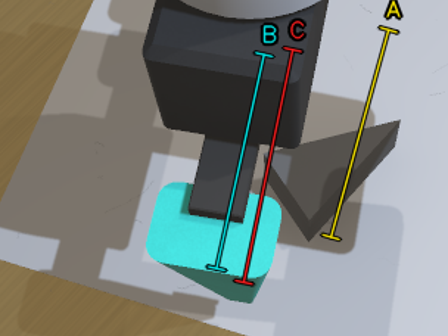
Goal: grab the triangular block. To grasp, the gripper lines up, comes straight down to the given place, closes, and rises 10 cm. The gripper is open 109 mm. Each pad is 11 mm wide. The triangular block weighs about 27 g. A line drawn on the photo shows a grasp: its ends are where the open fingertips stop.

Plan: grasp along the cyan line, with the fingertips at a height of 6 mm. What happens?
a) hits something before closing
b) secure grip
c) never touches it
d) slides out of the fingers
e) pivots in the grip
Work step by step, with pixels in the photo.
Open fingertips: [216, 268] and [264, 54]
Way in: clear.
Between the pads: nothing. They close 7 mm to the side of it.
Answer: c
